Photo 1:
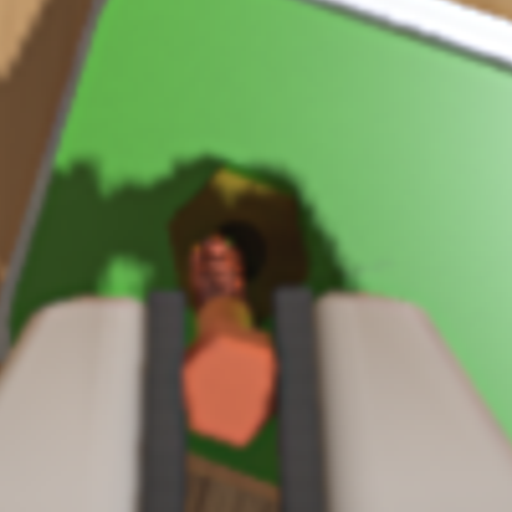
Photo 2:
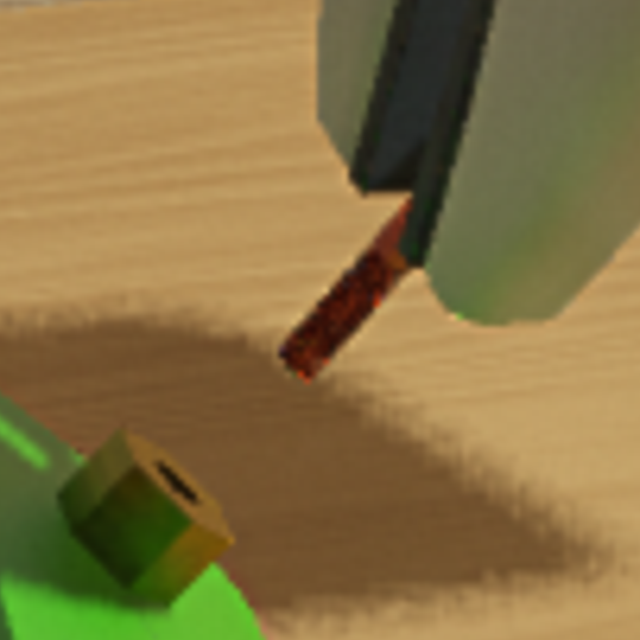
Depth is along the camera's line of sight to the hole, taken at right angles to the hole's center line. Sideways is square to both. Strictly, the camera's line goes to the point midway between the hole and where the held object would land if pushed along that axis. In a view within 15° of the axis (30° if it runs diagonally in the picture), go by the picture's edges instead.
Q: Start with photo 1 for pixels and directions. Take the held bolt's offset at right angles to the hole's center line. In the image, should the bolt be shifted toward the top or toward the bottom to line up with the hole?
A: Toward the bottom
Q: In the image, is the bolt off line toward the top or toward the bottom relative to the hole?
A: Toward the top
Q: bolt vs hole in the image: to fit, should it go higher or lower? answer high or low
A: low
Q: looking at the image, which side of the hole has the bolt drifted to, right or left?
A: left
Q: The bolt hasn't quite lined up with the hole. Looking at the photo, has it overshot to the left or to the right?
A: It has overshot to the left.
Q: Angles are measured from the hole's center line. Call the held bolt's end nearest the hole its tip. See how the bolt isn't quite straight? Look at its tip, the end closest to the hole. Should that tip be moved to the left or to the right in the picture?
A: Right
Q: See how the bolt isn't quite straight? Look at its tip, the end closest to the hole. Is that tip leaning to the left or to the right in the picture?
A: Left
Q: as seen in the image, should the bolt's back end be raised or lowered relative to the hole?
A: it should be raised.
